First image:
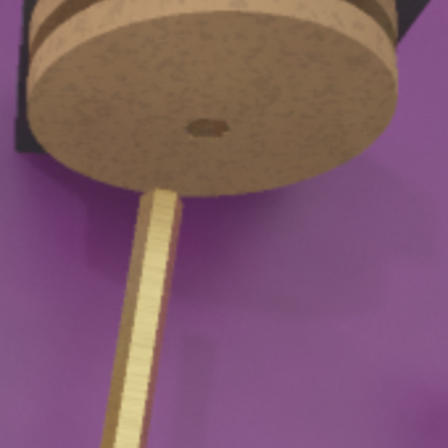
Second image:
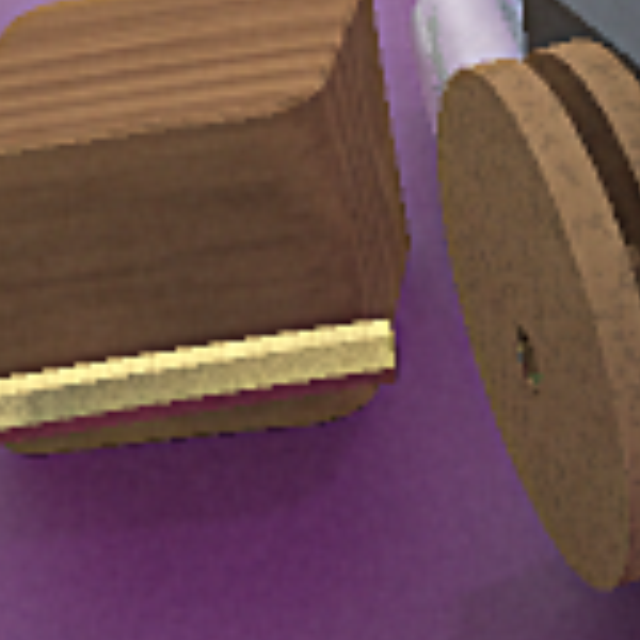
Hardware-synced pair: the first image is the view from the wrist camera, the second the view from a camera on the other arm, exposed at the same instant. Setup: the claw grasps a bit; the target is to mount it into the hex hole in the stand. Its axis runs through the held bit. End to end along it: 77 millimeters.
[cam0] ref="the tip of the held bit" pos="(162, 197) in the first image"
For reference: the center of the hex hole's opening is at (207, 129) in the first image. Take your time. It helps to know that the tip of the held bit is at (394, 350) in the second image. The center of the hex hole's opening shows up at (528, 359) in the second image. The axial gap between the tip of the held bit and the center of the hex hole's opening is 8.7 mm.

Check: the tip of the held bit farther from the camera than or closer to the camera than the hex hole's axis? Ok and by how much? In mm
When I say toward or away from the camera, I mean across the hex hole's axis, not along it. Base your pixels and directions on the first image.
2 mm closer

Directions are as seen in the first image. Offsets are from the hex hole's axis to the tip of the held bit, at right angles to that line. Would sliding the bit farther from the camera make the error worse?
No

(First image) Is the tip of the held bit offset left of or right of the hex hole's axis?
Left

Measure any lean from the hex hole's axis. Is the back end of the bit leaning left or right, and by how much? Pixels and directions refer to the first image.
Left, 7°

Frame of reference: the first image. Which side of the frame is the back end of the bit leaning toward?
Left

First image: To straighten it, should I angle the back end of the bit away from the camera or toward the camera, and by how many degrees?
Away from the camera, 7 degrees

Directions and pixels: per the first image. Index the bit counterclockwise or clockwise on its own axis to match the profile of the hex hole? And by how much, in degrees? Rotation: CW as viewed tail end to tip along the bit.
2 degrees counterclockwise

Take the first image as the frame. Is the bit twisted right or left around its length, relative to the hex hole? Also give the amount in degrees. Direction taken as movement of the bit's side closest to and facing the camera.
2 degrees right
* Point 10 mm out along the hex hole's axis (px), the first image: (206, 216)
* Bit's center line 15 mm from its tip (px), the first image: (142, 325)
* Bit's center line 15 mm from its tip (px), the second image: (195, 380)
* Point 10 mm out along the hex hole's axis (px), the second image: (399, 399)
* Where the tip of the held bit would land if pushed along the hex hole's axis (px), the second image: (503, 317)
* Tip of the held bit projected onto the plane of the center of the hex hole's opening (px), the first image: (163, 121)

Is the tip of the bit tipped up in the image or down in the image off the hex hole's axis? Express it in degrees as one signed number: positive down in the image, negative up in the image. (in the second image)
9

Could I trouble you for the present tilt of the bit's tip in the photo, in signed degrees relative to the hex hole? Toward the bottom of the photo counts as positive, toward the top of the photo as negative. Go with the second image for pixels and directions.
+9°
